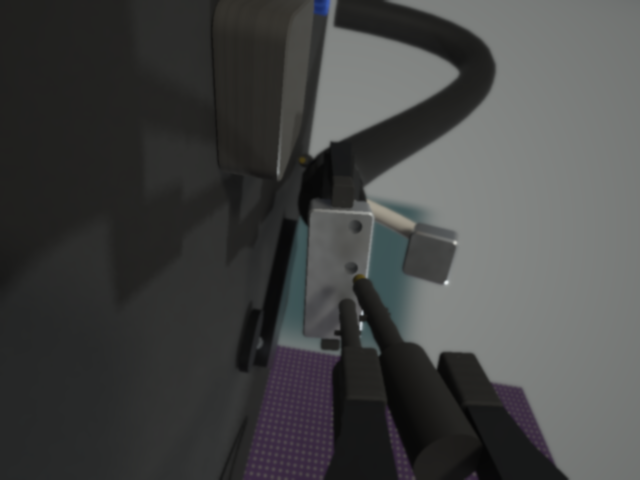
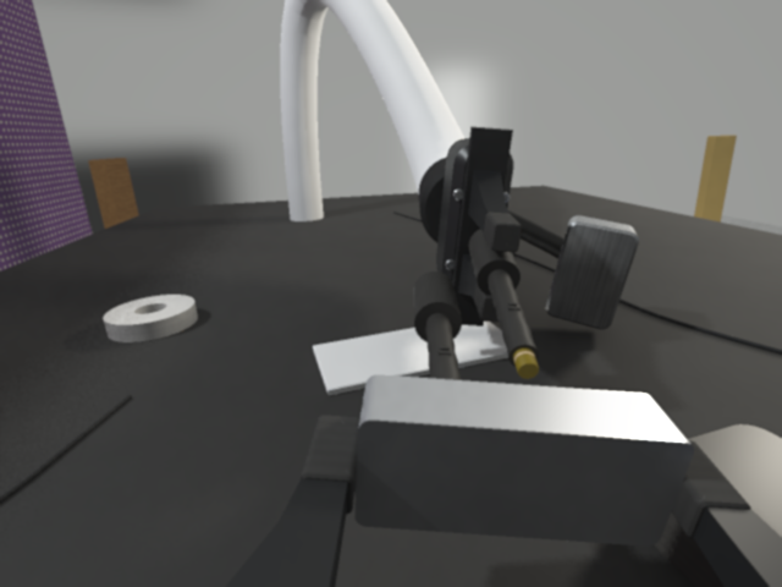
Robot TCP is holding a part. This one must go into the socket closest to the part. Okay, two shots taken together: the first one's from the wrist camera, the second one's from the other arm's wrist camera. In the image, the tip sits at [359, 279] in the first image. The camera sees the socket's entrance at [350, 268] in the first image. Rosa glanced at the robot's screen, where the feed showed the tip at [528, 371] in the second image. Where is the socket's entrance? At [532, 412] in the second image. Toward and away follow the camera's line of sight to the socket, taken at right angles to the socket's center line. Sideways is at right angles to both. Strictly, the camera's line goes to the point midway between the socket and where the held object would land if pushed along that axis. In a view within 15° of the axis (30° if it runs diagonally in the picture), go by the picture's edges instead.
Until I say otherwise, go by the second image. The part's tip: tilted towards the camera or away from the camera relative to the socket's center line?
Away
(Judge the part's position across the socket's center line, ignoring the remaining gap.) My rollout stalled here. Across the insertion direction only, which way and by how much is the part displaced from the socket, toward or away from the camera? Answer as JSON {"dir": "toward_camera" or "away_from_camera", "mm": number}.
{"dir": "toward_camera", "mm": 0.7}
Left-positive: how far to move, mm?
3.0 mm
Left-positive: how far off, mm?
-3.0 mm
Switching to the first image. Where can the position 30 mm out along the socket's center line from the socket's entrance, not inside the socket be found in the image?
[356, 306]
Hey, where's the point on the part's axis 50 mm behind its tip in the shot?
[403, 370]
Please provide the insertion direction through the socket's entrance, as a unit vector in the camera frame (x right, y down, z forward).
[-0.01, -0.35, 0.94]
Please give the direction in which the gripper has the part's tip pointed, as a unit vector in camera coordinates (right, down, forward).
[-0.16, -0.36, 0.92]
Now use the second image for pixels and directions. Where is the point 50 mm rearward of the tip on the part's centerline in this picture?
[497, 275]
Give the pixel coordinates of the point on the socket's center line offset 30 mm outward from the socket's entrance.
[505, 347]
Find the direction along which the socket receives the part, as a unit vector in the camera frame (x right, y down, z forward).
[-0.02, 0.36, -0.93]
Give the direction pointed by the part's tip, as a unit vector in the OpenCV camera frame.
[-0.03, 0.50, -0.87]
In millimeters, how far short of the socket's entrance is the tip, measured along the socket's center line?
14.2 mm
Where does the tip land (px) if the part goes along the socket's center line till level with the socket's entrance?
[544, 405]
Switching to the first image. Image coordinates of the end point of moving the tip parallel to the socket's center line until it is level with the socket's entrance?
[356, 263]
